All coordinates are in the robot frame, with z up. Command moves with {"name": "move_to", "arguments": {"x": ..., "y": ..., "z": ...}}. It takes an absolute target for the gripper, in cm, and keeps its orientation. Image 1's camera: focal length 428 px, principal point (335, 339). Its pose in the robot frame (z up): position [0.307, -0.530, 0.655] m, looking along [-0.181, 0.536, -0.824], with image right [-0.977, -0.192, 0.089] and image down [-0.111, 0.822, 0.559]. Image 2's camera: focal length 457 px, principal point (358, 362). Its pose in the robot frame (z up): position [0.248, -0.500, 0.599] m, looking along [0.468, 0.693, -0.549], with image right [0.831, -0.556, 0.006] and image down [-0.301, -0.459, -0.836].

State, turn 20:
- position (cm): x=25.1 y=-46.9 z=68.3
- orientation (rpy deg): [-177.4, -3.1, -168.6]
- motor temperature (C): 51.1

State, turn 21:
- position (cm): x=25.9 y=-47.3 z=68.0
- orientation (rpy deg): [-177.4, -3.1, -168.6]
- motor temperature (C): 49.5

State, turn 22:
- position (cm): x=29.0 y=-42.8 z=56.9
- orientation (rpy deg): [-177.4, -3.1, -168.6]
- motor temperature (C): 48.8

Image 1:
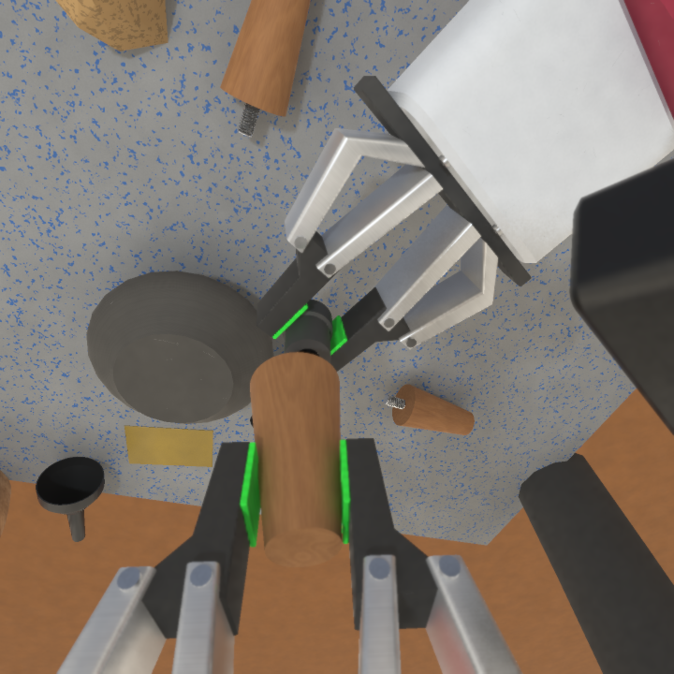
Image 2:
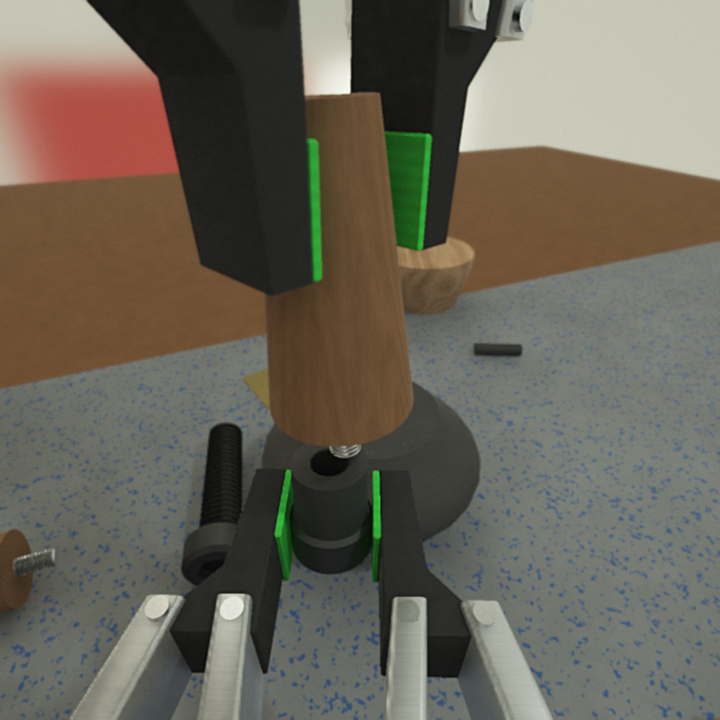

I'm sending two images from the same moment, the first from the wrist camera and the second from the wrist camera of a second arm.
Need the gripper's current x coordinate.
29.0
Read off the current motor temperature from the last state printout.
48.8 C
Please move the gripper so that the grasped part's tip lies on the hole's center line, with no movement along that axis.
{"name": "move_to", "arguments": {"x": 28.5, "y": -42.9, "z": 56.9}}
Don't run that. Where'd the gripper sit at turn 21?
x=25.9 y=-47.3 z=68.0
